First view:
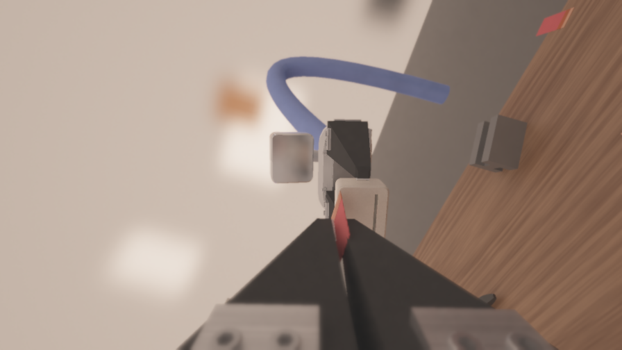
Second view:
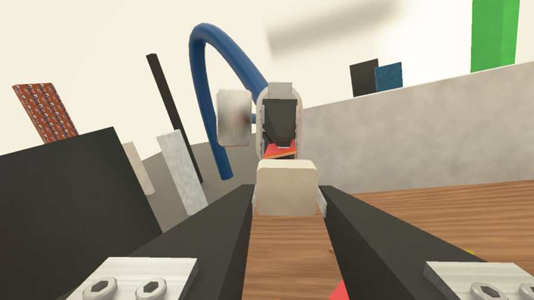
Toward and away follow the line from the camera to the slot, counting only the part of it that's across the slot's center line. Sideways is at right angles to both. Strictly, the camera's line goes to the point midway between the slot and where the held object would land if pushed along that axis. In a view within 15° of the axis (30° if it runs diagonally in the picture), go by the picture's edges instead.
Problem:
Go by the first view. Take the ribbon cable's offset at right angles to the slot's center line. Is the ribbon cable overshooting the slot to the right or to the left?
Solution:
left
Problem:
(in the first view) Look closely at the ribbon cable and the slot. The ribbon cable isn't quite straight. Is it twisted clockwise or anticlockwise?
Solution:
clockwise
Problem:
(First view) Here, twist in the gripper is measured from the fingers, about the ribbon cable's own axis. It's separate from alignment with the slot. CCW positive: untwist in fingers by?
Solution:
+14°
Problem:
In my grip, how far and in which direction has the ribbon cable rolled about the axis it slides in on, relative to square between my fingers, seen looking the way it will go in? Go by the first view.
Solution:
14° clockwise
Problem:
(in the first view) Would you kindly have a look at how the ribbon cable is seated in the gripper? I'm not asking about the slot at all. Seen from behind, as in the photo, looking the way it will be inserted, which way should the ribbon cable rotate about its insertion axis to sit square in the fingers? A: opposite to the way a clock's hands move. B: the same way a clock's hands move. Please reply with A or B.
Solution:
A
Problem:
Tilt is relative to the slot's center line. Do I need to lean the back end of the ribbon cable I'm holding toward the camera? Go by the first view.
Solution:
Yes.
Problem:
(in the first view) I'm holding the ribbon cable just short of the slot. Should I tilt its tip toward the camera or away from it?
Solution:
Away from the camera.
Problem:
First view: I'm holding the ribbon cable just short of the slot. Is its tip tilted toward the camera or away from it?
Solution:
Toward the camera.
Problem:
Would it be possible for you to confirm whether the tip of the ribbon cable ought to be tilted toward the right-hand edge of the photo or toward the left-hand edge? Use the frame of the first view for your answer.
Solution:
It ought to be tilted toward the left-hand edge.
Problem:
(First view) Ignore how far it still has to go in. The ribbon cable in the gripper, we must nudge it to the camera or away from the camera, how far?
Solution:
Away from the camera, 10.8 mm.
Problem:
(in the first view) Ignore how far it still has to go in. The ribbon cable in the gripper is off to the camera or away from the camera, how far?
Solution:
To the camera, 10.8 mm.
